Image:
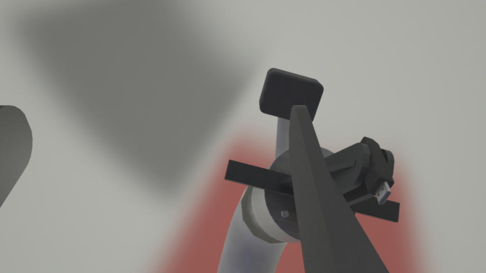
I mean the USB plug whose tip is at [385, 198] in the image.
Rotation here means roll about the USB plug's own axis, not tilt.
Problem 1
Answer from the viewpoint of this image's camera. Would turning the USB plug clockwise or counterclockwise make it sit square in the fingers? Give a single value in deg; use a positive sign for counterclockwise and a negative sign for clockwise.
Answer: 5

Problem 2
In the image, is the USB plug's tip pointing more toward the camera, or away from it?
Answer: Toward
